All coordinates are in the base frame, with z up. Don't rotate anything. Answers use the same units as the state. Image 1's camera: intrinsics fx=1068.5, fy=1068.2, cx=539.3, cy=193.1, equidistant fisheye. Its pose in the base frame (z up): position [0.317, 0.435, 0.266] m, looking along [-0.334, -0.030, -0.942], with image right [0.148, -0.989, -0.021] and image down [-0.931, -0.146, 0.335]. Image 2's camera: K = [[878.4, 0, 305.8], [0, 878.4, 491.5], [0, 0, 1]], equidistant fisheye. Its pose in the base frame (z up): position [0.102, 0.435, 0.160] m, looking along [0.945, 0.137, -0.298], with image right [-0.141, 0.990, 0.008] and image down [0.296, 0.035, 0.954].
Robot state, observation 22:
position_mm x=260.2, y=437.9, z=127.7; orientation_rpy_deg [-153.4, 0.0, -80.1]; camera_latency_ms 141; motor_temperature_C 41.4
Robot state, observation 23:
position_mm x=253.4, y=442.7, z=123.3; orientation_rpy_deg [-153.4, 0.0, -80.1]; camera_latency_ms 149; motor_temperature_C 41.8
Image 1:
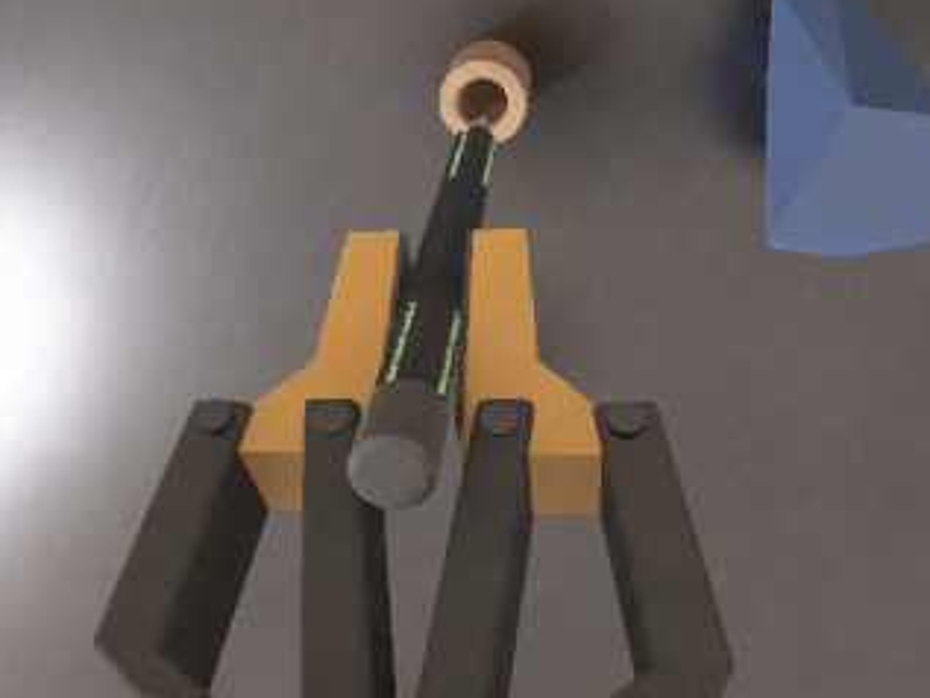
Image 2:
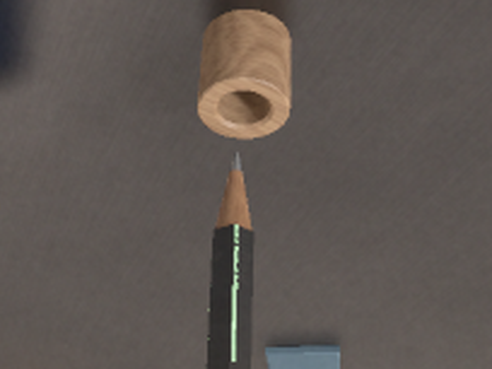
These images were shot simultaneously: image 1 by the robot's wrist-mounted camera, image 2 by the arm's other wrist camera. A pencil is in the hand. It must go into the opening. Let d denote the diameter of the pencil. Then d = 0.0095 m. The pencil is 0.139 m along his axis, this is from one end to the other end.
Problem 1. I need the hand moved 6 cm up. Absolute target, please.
x=253.4, y=442.7, z=183.3
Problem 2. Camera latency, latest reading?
149 ms
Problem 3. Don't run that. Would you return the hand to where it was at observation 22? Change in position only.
x=6.8, y=-4.8, z=4.4
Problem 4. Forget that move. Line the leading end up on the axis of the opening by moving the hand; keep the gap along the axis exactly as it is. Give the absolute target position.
x=253.2, y=443.8, z=123.3
